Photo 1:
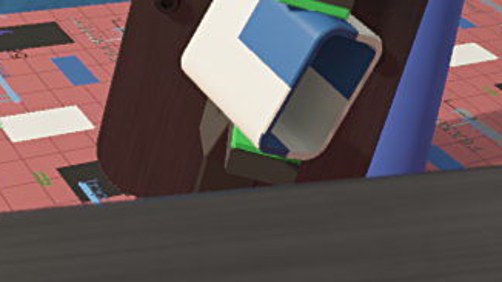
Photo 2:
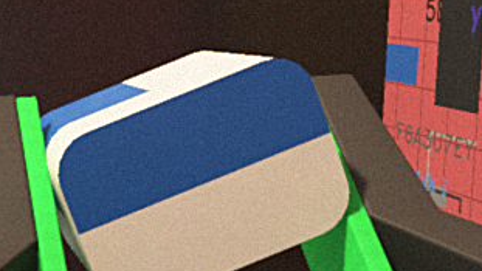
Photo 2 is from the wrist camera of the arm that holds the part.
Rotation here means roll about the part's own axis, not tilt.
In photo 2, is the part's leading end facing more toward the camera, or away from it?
Away
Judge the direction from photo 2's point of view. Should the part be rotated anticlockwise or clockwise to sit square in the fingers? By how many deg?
Clockwise, 18 deg
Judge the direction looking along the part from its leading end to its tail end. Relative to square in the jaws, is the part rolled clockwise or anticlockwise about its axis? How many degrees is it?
Clockwise, 18 deg
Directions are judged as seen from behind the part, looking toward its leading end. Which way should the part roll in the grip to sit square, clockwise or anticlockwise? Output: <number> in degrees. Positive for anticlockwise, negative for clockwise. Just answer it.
-18
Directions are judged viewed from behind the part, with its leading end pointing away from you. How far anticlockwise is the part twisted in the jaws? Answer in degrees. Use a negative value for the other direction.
18
